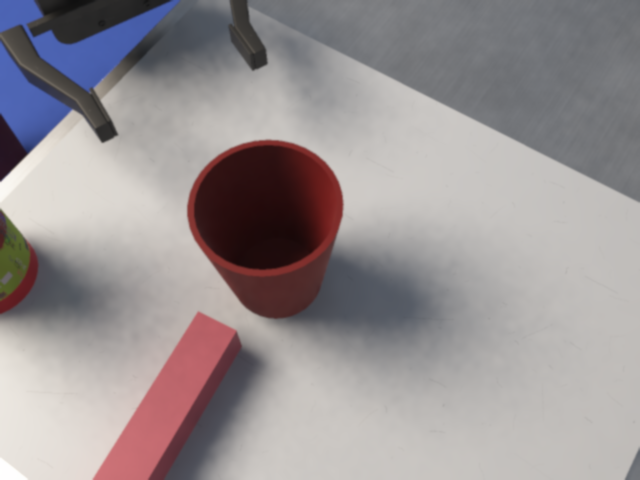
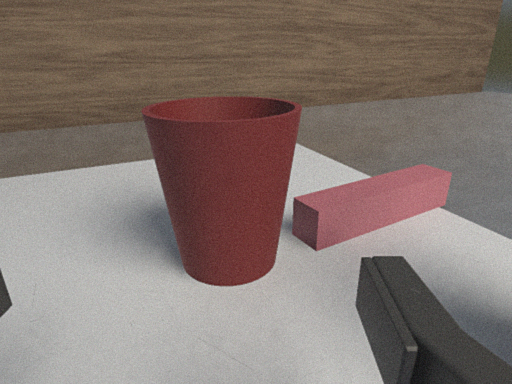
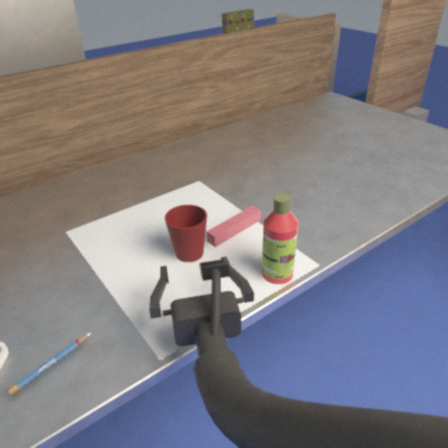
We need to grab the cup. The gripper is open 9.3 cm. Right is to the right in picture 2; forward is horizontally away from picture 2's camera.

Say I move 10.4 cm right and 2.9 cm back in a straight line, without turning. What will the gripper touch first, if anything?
Nothing
